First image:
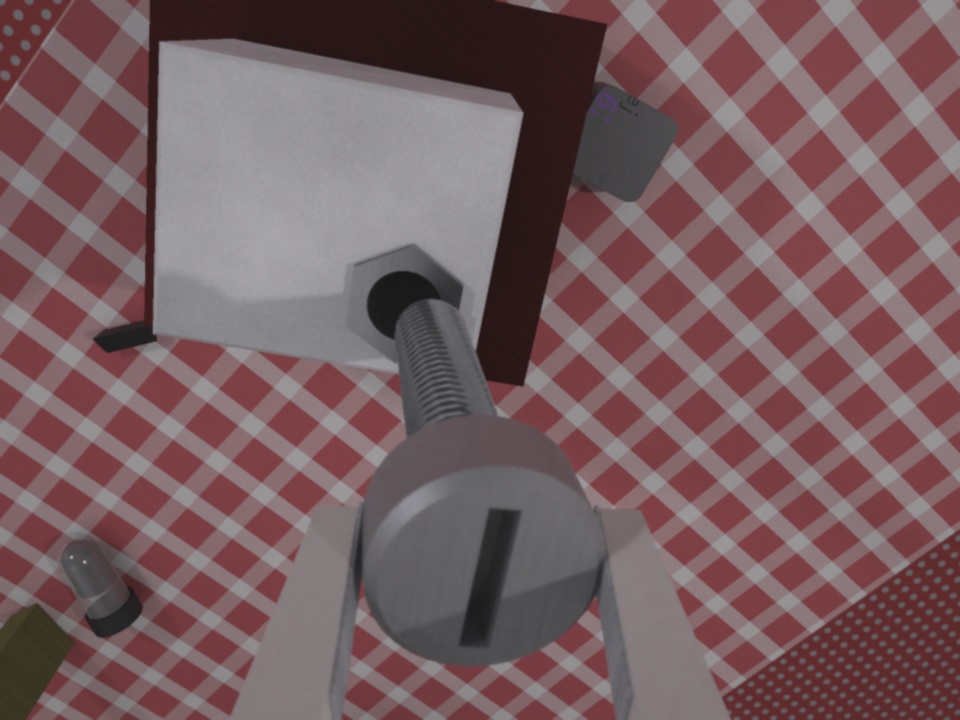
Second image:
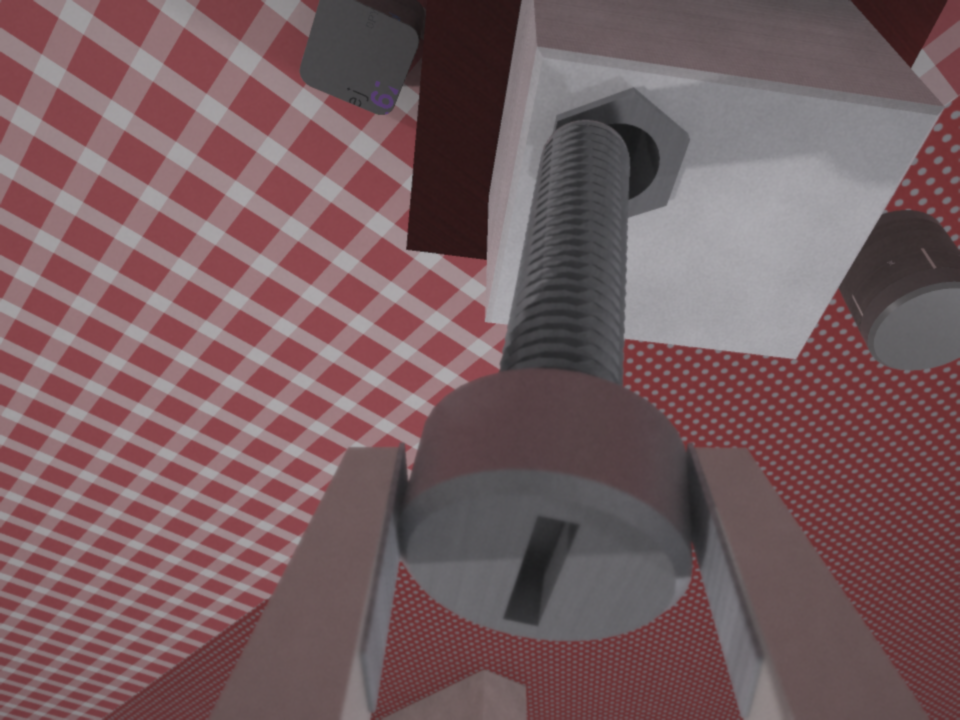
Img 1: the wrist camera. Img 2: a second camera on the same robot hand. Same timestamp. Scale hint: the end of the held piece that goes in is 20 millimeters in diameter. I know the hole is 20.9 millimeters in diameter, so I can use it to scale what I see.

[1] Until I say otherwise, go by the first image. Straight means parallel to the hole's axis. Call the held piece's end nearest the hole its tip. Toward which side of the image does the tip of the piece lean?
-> Left

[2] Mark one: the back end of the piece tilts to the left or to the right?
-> right

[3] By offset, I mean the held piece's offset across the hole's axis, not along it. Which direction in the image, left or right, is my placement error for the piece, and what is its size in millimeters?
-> Right, 8.3 mm

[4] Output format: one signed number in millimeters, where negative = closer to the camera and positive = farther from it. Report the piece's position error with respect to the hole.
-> 3.6

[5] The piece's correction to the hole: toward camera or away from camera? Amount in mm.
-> Toward camera, 3.6 mm.
